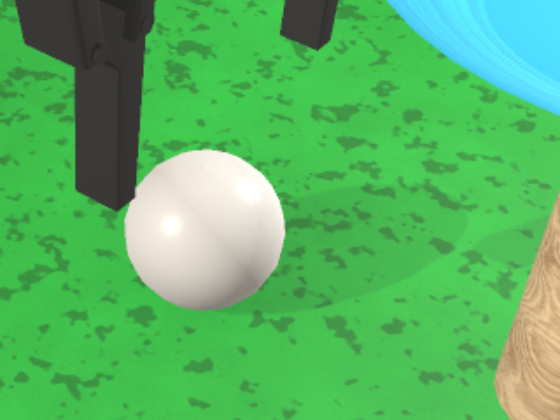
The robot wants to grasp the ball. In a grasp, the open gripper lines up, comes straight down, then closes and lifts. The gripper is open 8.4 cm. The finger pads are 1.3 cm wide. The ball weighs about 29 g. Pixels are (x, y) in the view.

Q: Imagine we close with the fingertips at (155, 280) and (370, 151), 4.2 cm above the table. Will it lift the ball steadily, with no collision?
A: No.
